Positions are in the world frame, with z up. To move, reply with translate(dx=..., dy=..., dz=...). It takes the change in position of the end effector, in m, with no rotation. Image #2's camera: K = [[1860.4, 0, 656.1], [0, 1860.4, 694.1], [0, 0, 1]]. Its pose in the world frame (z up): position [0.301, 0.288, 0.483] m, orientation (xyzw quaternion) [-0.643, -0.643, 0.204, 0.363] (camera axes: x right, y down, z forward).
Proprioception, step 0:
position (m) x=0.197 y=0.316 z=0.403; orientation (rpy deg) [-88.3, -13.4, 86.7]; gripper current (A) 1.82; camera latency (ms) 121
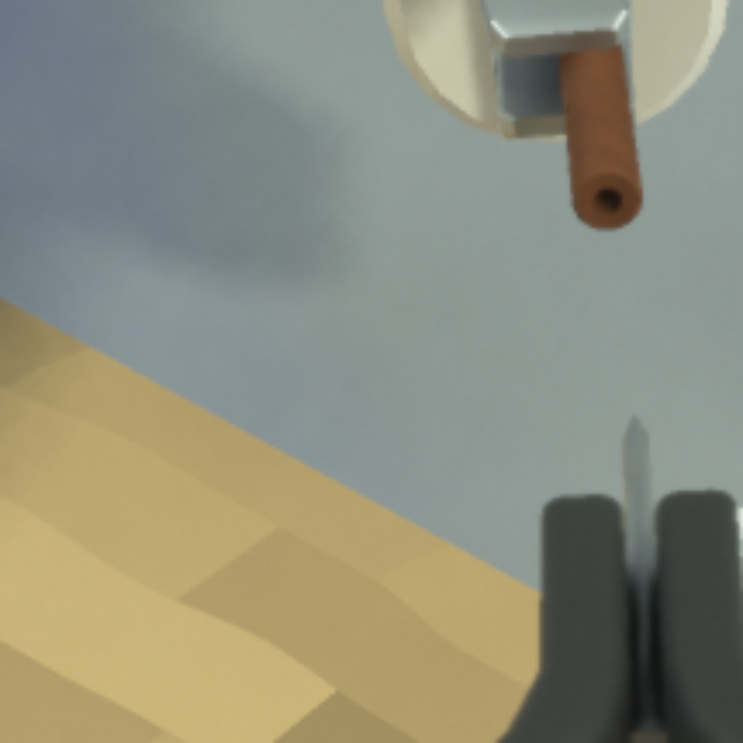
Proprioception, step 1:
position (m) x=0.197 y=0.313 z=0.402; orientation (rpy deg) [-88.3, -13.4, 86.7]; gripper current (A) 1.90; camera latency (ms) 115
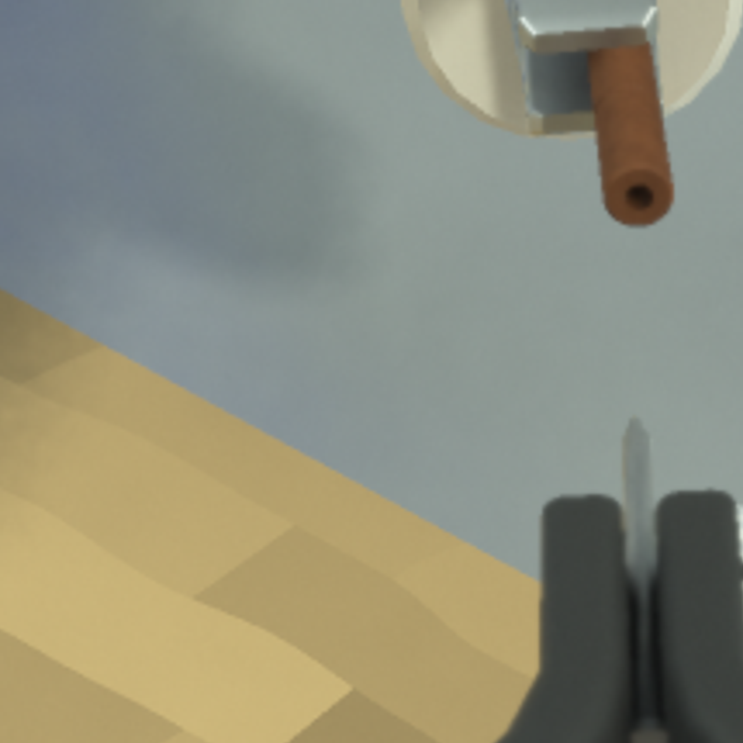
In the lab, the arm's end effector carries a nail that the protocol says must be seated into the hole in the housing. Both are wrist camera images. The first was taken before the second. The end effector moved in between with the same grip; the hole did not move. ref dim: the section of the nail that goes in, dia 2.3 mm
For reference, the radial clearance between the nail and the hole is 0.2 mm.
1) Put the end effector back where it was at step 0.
translate(dx=0.000, dy=0.003, dz=0.001)

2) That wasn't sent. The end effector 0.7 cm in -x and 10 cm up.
translate(dx=-0.007, dy=0.000, dz=0.100)
